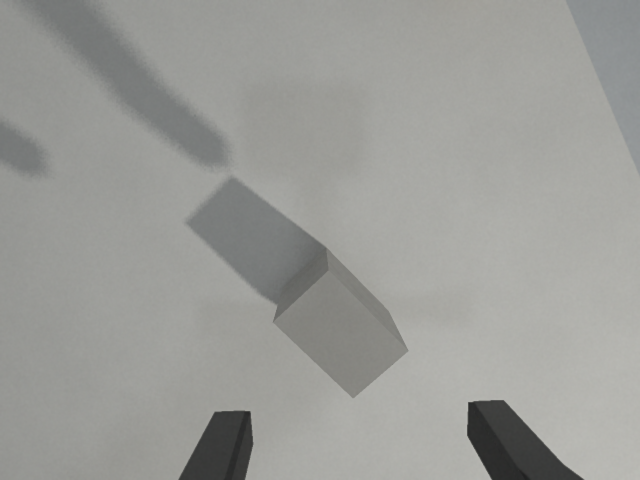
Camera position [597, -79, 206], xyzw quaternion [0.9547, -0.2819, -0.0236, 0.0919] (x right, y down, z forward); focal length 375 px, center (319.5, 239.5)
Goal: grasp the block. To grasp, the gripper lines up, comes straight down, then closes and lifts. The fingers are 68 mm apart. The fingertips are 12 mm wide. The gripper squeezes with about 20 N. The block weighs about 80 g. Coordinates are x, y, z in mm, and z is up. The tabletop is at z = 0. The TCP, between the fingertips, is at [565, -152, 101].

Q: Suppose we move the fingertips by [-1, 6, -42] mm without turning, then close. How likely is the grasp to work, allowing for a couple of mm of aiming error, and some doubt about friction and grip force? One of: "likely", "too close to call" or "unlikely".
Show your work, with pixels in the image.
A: Open fingertips: [258, 350] and [418, 344]
Their height above the table: 59 mm
Way in: clear.
Between the pads: nothing. They close 10 mm short of it.
Answer: unlikely

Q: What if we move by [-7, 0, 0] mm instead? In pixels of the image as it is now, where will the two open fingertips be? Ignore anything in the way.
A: [234, 437] and [448, 428]

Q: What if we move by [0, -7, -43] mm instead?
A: [277, 371] and [435, 364]

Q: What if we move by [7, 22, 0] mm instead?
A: [230, 360] and [453, 351]
